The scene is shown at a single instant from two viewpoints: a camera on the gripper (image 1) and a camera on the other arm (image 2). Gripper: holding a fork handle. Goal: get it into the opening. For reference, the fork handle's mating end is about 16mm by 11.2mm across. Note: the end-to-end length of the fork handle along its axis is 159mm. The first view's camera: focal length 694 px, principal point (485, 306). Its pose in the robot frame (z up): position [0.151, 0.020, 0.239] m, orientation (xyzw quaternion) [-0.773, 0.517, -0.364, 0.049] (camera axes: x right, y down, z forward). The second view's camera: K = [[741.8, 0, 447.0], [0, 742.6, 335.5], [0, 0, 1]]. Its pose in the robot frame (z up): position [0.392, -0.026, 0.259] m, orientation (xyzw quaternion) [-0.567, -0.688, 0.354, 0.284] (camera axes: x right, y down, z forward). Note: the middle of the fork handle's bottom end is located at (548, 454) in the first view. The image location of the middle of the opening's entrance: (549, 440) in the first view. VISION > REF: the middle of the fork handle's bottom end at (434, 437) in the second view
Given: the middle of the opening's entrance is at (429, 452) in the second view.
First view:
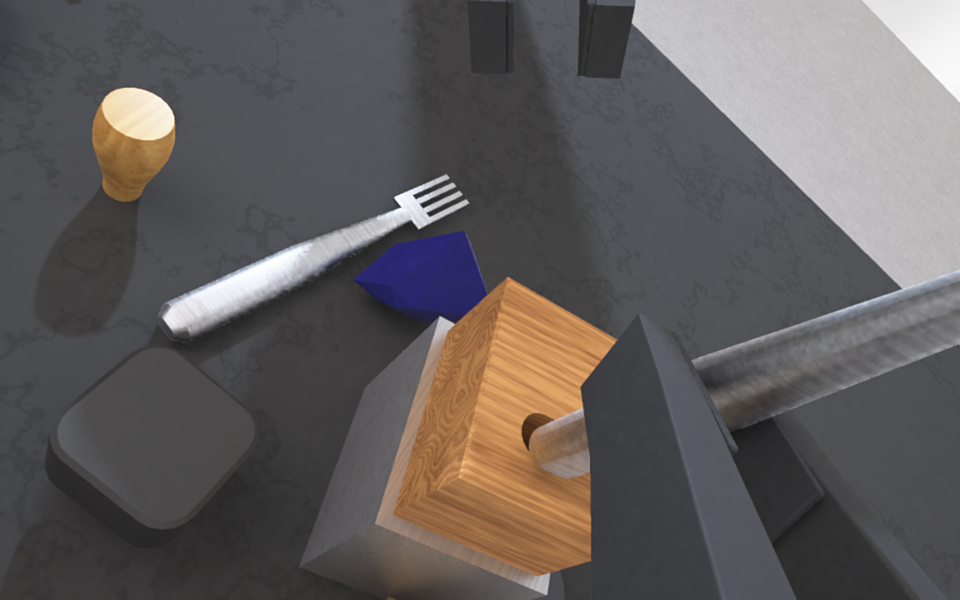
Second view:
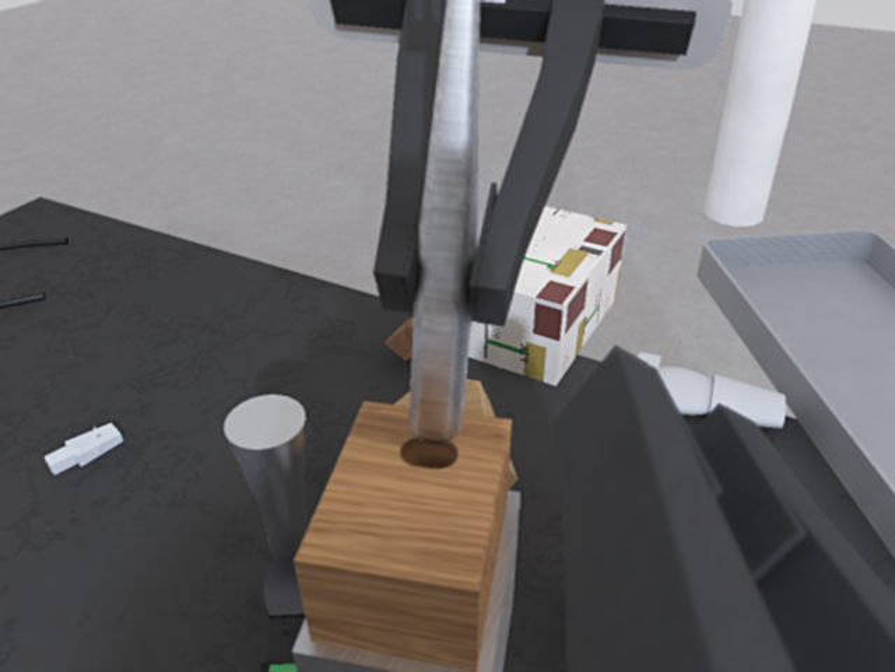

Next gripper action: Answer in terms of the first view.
Swing the fork handle's rear end 4° up in the image and 8° away from the camera, pivoting on its leading end. Shift the fork handle 3 mm up in the image and 4 mm away from the camera. Then guide it straight in.

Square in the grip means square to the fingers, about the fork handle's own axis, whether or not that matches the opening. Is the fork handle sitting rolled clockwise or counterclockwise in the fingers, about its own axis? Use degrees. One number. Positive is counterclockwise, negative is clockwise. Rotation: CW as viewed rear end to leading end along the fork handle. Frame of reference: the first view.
1
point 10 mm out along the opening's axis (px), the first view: (573, 427)
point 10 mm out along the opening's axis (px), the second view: (428, 427)
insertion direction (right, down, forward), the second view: [0.01, 0.81, 0.59]
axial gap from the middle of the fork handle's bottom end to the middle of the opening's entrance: 2 mm
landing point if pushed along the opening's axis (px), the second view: (434, 441)
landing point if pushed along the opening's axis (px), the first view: (545, 456)
